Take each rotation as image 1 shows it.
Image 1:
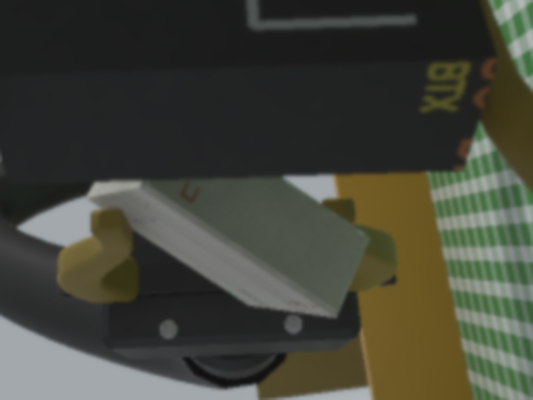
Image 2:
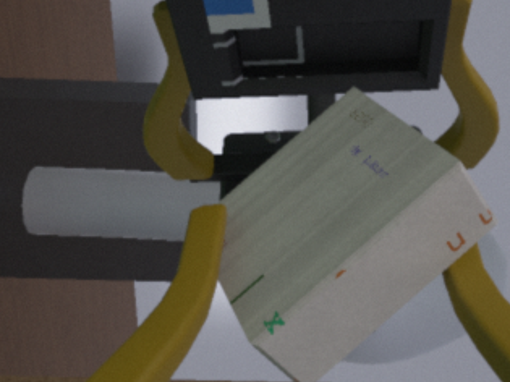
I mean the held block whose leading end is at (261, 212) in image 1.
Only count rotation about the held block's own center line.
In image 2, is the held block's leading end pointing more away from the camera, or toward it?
away
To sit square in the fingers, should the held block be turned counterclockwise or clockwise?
counterclockwise
